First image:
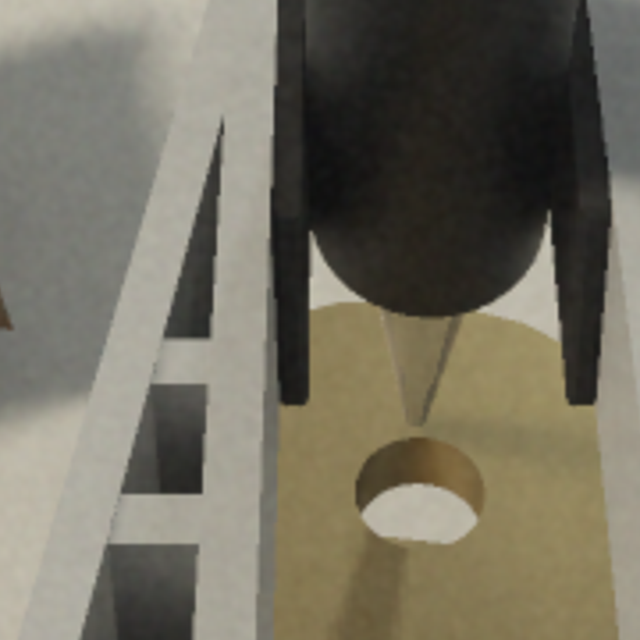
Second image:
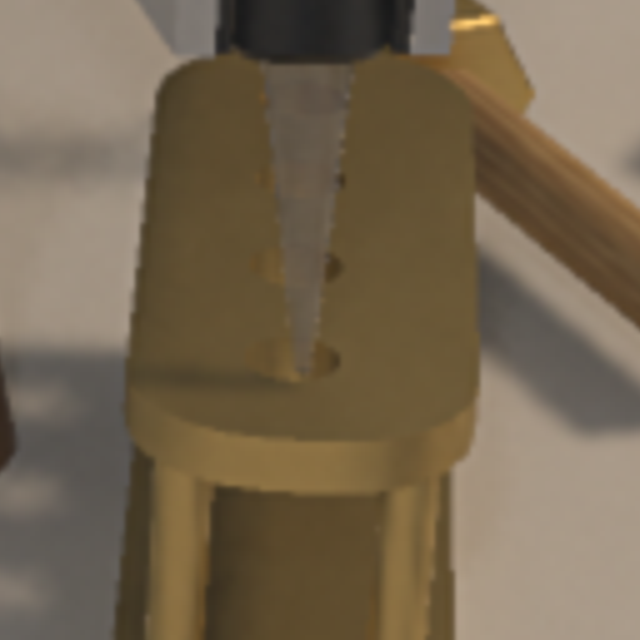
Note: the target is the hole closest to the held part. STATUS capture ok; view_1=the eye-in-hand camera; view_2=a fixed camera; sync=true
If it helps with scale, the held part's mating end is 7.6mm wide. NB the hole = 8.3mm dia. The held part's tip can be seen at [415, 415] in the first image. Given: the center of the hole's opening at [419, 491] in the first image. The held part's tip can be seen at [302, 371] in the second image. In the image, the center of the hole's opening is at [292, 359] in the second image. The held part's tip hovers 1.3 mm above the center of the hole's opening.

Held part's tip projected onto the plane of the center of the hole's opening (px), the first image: [415, 428]
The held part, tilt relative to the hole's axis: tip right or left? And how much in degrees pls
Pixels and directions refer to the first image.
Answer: Left, 1°
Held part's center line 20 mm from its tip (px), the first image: [423, 273]
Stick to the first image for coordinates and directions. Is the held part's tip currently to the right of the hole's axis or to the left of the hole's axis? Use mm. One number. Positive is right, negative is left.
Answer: 0
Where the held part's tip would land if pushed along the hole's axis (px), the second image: [301, 384]
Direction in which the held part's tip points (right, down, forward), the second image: [0.01, 0.95, 0.31]
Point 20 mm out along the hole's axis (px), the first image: [422, 281]
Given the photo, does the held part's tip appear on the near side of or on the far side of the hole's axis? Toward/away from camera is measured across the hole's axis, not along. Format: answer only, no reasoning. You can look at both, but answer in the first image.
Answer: Far side
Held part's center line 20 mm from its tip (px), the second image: [306, 137]
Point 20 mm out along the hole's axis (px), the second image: [306, 144]
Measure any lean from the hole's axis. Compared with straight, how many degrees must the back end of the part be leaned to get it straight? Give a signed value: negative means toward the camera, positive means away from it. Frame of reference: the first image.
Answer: +14°
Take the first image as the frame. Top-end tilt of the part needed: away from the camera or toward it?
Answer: The top end needs tilting 14° away from the camera.
